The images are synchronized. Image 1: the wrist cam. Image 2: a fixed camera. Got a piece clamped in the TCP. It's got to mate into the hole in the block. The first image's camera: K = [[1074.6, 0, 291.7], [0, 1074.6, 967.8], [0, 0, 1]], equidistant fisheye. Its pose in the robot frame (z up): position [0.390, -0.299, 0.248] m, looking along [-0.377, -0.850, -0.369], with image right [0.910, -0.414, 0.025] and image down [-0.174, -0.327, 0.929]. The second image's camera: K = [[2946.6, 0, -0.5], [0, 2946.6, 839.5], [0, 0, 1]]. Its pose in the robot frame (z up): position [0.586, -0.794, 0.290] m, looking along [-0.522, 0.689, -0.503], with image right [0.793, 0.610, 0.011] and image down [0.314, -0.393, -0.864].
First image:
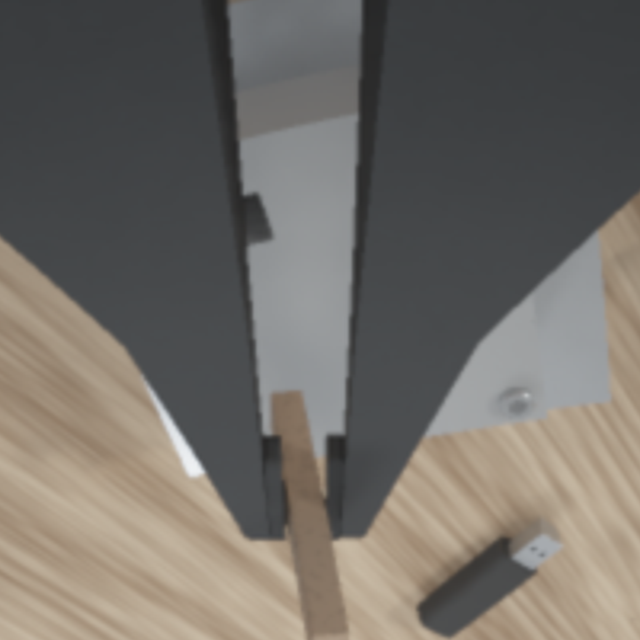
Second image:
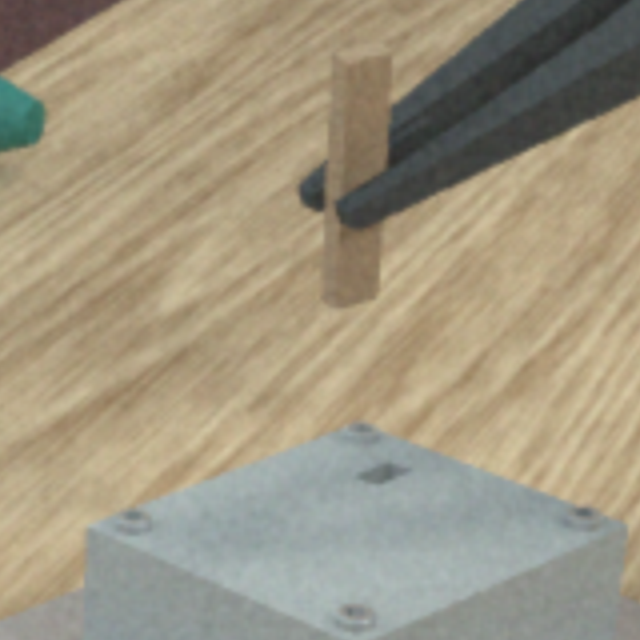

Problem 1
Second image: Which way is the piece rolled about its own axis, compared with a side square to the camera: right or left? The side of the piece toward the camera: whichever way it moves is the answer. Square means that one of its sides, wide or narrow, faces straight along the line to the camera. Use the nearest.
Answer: Right
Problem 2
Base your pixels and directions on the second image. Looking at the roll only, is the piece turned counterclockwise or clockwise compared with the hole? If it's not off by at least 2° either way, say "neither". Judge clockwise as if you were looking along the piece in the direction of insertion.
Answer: Clockwise
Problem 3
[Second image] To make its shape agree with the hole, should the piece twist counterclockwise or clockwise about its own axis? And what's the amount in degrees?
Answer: 13.8° counterclockwise
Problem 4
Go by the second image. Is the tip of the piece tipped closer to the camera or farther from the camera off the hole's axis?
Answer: Farther
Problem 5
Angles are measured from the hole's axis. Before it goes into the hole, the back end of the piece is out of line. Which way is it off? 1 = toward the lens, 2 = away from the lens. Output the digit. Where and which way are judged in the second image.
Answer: 1
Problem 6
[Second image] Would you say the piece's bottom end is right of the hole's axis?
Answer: No
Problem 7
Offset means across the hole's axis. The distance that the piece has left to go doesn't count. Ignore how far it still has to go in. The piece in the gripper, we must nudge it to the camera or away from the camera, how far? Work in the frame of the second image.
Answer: Away from the camera, 11.6 mm.
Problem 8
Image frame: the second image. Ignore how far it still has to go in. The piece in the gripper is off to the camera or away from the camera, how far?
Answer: To the camera, 11.6 mm.
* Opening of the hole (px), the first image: [250, 219]
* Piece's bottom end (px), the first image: [286, 411]
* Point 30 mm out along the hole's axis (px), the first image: [249, 318]
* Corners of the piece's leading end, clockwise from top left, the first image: [269, 391], [301, 388], [302, 430], [271, 433]
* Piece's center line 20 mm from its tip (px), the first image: [305, 513]
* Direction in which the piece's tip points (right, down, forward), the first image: [-0.13, -0.95, 0.27]
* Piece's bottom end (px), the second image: [349, 300]
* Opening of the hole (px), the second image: [383, 473]
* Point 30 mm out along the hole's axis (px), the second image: [396, 308]
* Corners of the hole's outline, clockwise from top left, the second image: [353, 476], [389, 461], [413, 471], [377, 485]
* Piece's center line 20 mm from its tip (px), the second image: [355, 187]
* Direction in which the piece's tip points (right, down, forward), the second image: [0.03, 0.79, 0.62]
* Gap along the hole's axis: 35.2 mm
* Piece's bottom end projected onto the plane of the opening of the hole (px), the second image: [335, 497]
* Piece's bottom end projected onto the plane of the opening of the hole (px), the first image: [281, 285]
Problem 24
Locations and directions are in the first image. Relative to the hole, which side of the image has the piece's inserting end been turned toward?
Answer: Left
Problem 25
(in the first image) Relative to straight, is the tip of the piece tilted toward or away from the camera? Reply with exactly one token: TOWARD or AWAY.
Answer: TOWARD
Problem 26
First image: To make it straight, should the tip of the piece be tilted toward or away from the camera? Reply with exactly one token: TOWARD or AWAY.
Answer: AWAY
